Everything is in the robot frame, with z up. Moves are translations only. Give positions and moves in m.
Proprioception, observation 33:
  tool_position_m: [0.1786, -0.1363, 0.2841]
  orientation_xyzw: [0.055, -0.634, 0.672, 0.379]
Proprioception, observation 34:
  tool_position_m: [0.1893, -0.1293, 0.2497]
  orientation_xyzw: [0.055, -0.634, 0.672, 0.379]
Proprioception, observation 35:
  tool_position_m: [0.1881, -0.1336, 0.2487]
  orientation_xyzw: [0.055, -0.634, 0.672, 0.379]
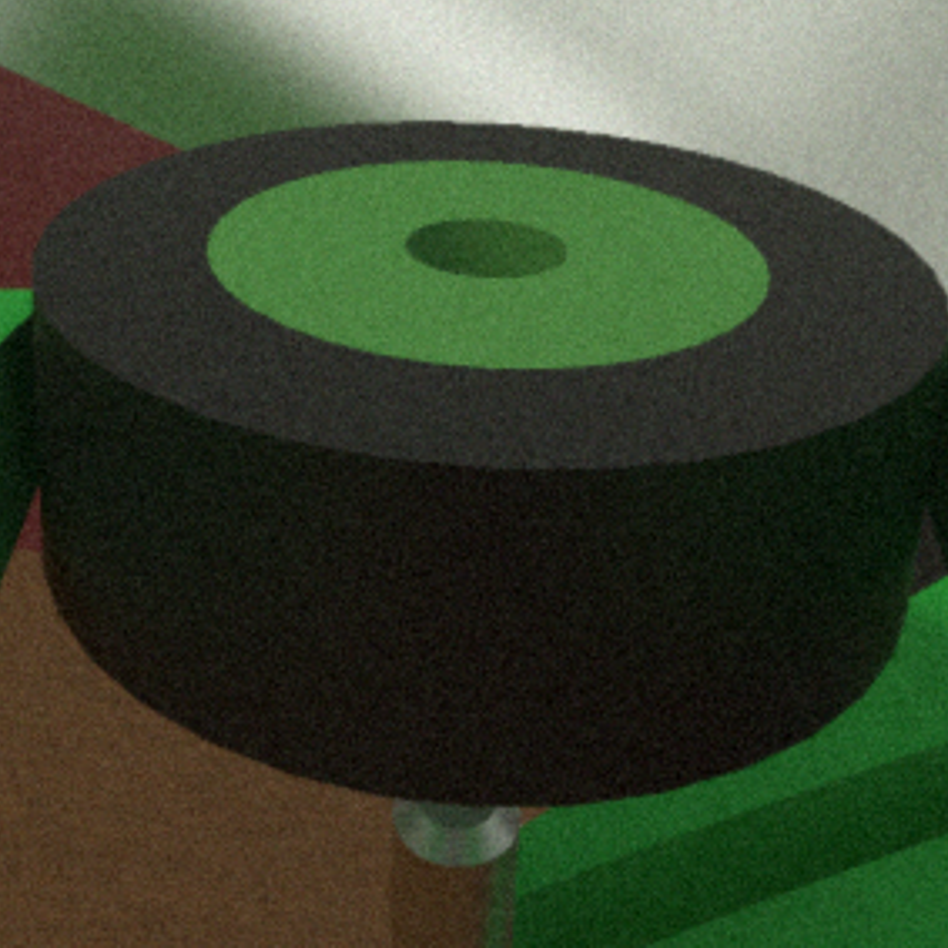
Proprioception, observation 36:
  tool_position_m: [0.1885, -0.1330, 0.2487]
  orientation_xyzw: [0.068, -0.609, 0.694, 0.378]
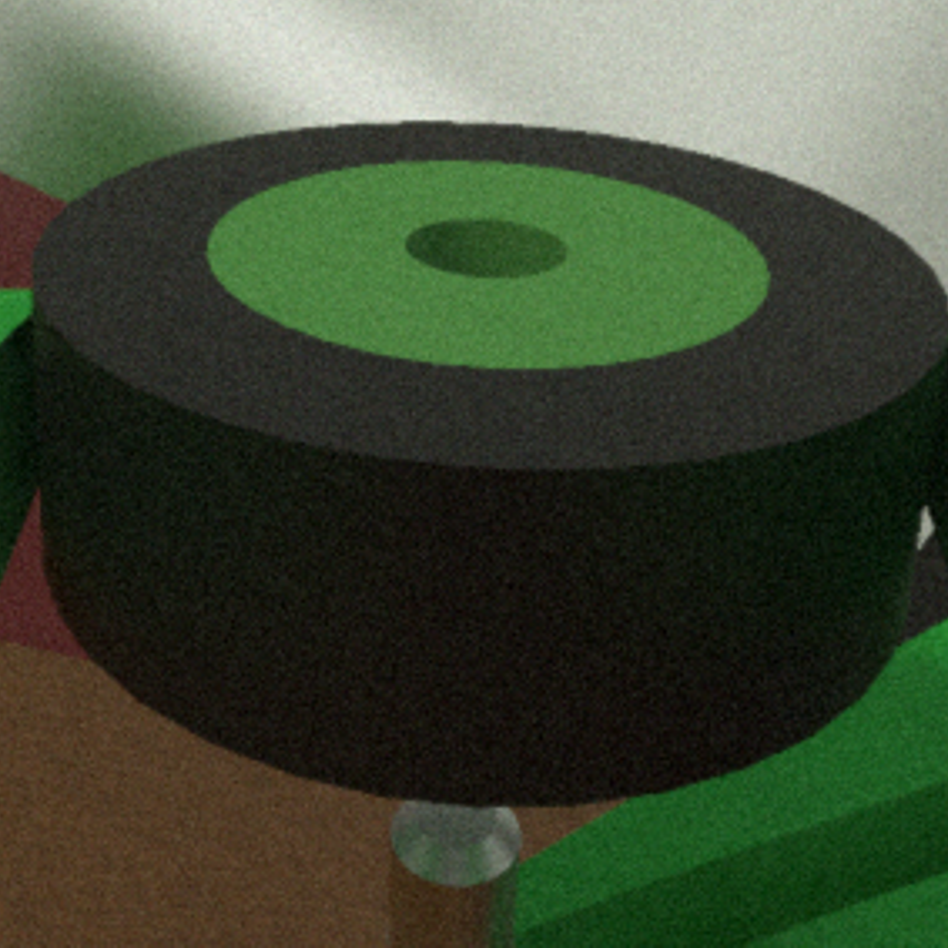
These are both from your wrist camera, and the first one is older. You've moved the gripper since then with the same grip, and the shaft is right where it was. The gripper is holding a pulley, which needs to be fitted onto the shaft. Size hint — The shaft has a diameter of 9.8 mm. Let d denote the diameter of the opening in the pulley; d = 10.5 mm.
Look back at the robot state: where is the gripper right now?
[0.1885, -0.1330, 0.2487]

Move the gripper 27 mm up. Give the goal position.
[0.1885, -0.1330, 0.2757]

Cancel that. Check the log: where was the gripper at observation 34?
[0.1893, -0.1293, 0.2497]
